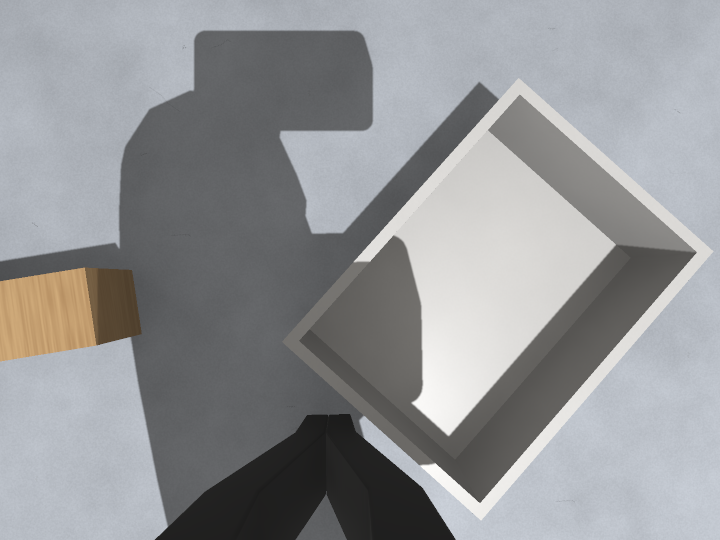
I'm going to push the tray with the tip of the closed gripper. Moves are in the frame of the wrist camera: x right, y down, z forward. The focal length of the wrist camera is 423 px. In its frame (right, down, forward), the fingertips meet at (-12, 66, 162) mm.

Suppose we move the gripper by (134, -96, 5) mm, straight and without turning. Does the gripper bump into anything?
Yes.
